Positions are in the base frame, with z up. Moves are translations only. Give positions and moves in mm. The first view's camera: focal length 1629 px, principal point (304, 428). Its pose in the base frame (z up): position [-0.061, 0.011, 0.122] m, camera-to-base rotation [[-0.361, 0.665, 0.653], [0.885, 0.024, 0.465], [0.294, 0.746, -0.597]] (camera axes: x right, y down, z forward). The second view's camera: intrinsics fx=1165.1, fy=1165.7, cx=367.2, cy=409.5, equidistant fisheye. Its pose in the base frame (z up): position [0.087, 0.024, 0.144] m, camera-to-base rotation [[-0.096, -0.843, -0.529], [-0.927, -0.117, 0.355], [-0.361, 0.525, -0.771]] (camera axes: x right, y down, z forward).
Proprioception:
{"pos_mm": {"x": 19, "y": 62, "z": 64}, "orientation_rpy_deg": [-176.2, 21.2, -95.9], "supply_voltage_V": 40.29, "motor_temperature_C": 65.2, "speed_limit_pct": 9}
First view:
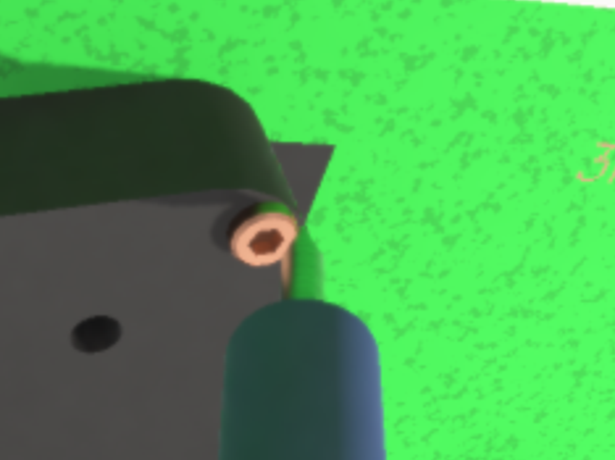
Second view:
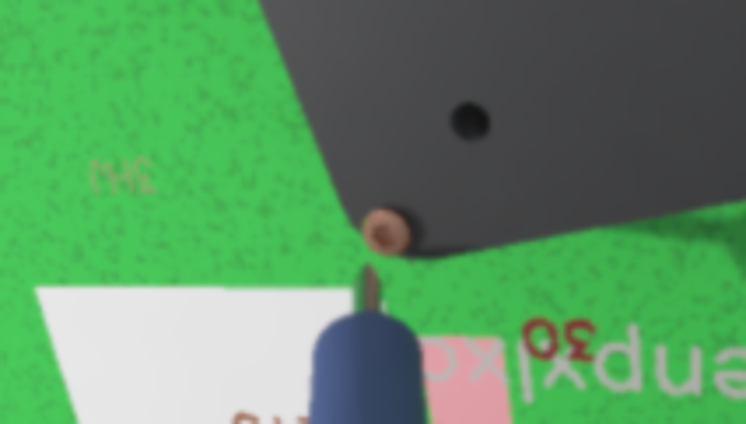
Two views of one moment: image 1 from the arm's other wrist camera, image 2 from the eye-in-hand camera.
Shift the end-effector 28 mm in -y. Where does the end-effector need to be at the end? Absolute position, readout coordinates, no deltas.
{"x": 19, "y": 34, "z": 64}
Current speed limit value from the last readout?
9%
